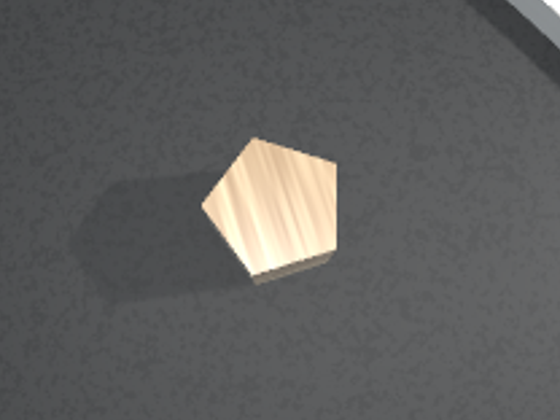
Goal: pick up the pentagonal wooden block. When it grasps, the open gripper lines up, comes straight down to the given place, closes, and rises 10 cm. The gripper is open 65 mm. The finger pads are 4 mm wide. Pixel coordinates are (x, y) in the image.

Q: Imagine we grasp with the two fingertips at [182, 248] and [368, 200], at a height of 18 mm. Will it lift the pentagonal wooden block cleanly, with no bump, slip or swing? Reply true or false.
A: true
